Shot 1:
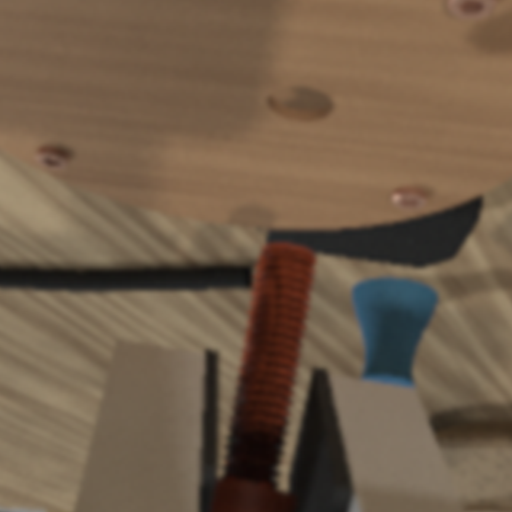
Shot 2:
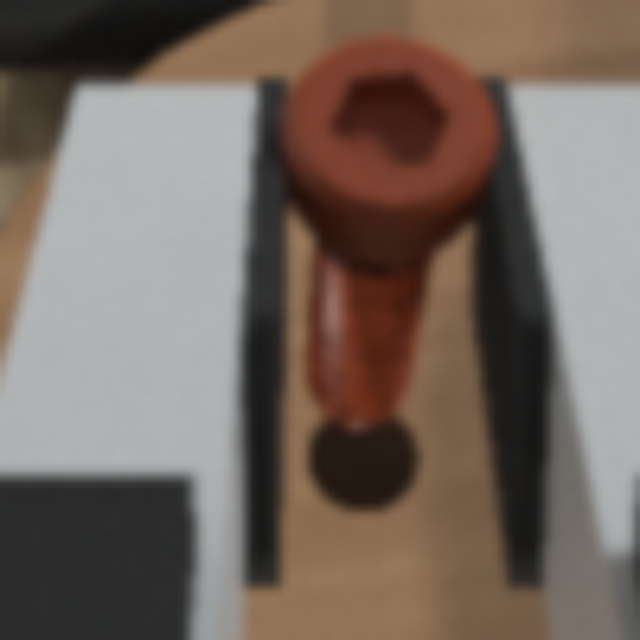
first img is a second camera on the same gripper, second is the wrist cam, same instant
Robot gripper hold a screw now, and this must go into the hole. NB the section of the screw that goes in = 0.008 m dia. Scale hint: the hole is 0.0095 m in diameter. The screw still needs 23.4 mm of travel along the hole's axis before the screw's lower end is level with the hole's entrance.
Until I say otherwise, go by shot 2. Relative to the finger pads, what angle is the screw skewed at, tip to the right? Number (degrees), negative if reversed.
-2.1
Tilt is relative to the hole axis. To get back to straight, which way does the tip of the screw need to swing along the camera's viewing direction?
Away from the camera
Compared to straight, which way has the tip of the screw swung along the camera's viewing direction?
Toward the camera
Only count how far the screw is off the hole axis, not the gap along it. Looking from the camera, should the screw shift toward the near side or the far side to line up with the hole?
Far side
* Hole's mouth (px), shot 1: (300, 104)
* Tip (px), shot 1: (289, 253)
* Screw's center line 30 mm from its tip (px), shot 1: (249, 477)
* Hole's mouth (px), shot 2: (363, 455)
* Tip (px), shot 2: (357, 376)
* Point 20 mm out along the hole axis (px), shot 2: (367, 375)
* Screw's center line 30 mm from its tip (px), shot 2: (382, 181)
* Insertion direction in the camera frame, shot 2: [0.00, 0.51, 0.86]
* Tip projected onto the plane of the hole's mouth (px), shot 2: (353, 470)
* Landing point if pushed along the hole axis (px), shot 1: (308, 100)
